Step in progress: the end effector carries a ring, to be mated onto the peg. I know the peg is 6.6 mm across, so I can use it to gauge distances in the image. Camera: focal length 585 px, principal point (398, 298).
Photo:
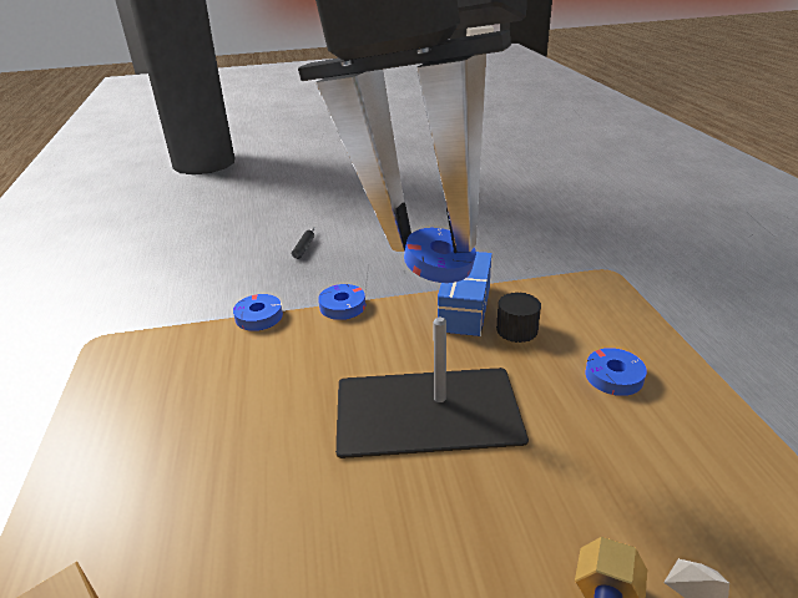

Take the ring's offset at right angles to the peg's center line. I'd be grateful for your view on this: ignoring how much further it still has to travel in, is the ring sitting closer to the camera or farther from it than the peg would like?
closer

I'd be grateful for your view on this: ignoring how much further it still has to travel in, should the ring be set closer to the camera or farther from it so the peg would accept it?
farther

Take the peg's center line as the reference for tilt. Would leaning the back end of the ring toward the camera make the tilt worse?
Yes

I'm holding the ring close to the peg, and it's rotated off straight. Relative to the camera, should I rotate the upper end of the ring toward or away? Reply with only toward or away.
away

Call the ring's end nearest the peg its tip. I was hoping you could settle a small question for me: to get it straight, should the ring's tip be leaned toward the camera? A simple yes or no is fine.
Yes

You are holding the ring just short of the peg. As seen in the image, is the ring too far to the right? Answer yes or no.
No

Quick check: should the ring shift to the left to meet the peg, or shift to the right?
It should shift to the right.

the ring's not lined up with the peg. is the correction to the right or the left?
to the right

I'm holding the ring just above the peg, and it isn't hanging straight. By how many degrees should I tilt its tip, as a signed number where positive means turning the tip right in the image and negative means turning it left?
11°

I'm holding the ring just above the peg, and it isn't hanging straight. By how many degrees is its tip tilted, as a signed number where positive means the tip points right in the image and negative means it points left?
-11°
